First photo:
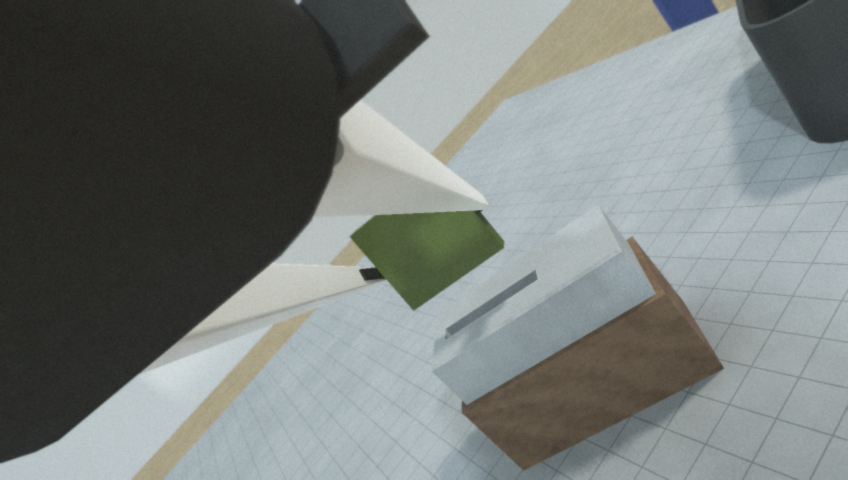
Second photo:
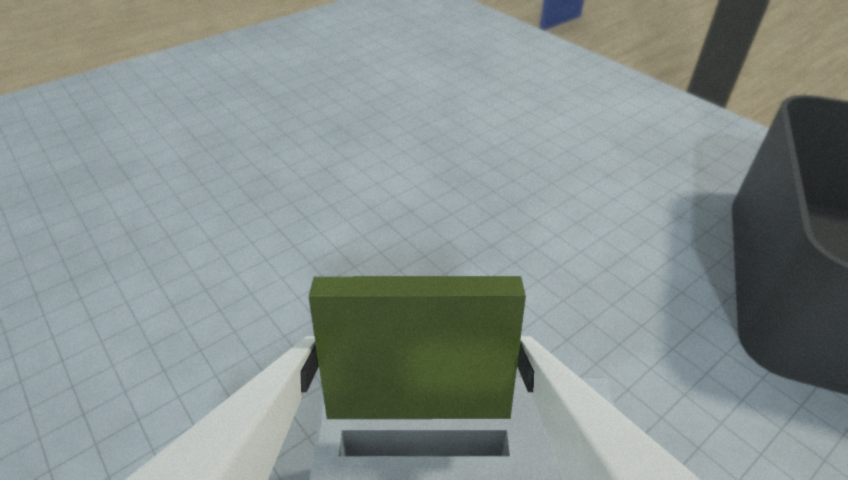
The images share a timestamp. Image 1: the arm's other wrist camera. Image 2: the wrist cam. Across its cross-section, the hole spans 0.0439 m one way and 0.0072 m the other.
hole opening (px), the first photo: [489, 305]
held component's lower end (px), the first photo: [458, 277]
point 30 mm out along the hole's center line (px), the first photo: [438, 251]
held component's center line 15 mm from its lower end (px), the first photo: [432, 247]
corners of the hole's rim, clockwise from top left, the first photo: [445, 328], [535, 269], [537, 279], [445, 339]
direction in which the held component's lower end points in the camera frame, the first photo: [0.64, 0.76, 0.15]
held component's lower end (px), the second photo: [418, 408]
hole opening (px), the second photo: [424, 442]
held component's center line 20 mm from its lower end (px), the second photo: [418, 348]
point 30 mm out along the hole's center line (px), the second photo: [424, 379]
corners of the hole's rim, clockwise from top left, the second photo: [341, 430], [507, 430], [510, 456], [338, 456]
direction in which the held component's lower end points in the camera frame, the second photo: [0.00, 0.83, 0.55]
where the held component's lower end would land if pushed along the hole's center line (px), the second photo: [419, 442]
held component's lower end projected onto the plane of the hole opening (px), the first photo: [486, 306]
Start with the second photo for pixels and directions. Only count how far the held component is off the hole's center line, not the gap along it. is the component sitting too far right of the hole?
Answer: no
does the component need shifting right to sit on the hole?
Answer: yes
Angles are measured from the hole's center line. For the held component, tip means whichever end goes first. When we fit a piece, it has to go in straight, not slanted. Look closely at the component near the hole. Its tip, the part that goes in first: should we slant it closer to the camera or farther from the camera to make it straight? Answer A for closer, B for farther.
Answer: B
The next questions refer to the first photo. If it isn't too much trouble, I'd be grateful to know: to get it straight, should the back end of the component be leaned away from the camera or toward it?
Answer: Toward
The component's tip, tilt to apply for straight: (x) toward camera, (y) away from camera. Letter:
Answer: y
